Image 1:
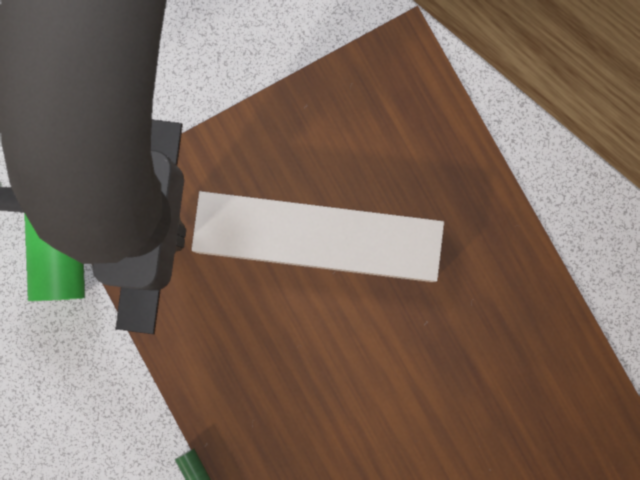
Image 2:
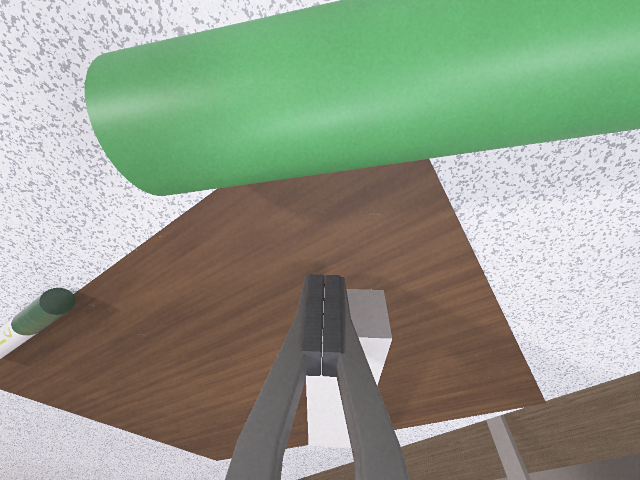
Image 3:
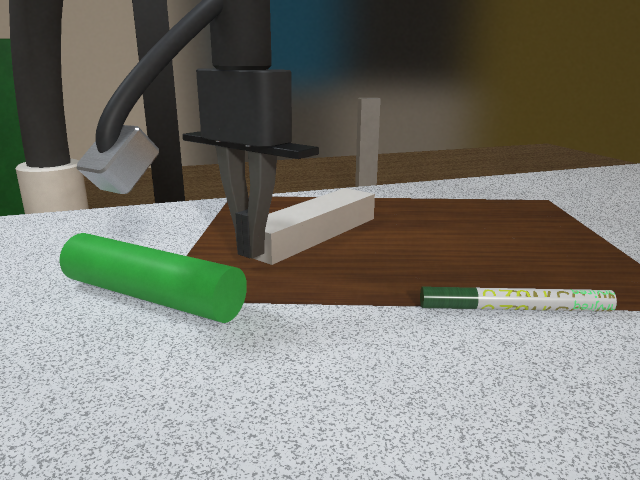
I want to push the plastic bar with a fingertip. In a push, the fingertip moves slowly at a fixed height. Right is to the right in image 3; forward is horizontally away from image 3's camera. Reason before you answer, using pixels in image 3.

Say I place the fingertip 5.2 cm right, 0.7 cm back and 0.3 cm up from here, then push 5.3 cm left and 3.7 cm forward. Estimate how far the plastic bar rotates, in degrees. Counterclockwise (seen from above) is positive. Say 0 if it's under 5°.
Center of mass: [313, 221]
Path: [309, 253] to [253, 238]
Looking along the push, its line passes 8.1 cm left of the center of mass.
Pushing on the left turns it clockwise.
Answer: -20
